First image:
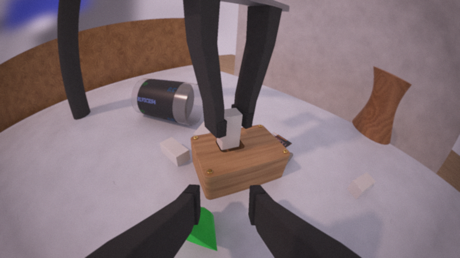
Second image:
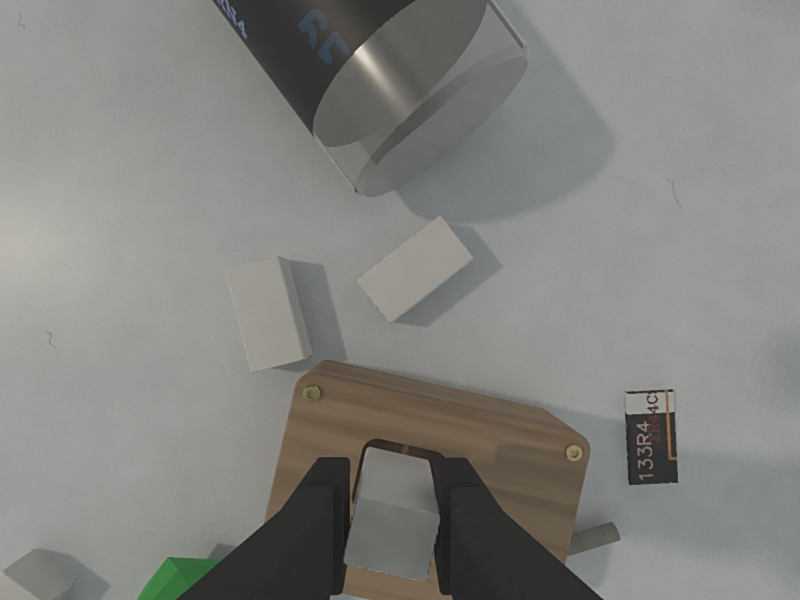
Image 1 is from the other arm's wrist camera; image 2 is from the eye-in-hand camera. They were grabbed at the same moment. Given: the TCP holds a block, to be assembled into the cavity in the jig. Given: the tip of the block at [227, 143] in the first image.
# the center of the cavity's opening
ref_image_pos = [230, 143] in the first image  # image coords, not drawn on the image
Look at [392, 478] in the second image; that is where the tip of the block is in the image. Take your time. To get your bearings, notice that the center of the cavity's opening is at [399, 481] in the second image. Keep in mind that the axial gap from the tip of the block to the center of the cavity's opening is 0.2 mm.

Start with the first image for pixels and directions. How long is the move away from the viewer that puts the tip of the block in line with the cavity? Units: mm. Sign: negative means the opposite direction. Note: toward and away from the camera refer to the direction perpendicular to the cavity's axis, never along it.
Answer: 0

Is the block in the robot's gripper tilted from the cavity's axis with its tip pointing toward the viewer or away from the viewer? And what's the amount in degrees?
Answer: 0 degrees

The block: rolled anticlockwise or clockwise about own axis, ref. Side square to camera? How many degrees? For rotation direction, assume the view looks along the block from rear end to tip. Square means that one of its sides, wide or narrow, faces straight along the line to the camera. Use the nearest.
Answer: 24 degrees anticlockwise

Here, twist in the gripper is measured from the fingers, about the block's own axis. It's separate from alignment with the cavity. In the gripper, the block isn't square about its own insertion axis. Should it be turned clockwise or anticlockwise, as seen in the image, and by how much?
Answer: anticlockwise, 12°
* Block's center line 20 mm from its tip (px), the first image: [228, 127]
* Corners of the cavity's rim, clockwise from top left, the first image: [214, 140], [237, 135], [246, 147], [221, 153]
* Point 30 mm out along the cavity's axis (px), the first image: [232, 117]
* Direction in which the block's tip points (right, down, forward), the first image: [-0.05, 0.83, 0.55]
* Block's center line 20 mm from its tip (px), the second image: [392, 508]
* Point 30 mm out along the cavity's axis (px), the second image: [401, 531]
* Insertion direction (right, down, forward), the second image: [-0.01, 0.00, 1.00]
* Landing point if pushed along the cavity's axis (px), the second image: [392, 478]
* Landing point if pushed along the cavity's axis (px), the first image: [227, 143]
